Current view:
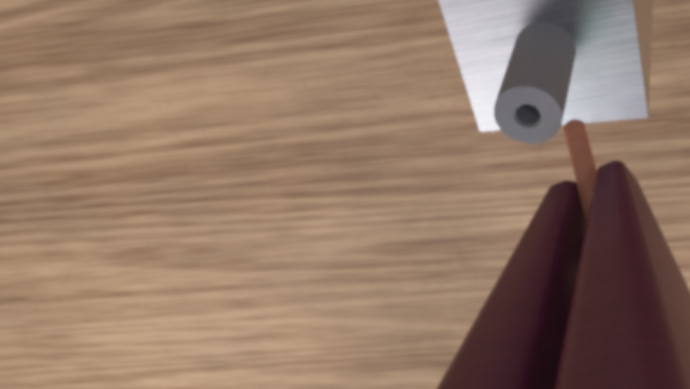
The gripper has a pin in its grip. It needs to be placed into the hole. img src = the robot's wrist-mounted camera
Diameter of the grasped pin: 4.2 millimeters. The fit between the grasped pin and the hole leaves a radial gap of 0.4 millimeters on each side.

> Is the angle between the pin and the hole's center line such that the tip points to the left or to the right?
left

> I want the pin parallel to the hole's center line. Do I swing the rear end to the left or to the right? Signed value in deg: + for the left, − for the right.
20

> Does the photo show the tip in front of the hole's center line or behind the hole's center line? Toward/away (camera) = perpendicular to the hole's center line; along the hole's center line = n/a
in front

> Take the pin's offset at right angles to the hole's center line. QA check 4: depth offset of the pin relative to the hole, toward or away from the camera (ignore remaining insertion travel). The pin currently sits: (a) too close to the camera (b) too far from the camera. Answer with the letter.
a

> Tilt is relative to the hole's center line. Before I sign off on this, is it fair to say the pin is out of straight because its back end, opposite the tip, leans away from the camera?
Yes

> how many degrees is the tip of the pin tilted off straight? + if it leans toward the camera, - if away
+13°

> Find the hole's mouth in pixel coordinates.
[527, 115]

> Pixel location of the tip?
[573, 124]

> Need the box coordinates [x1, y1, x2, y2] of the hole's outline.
[515, 105, 540, 126]

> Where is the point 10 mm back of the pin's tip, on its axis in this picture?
[584, 166]

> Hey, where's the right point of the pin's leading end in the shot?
[580, 123]

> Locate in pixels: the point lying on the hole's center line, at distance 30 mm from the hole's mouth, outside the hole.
[499, 220]

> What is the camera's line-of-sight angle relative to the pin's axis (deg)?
53

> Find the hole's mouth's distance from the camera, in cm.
14.2 cm

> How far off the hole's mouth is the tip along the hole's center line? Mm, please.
3.7 mm

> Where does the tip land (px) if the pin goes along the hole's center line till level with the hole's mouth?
[575, 113]

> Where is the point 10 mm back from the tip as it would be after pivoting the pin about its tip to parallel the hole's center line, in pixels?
[567, 156]

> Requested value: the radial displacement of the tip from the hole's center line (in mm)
9.5
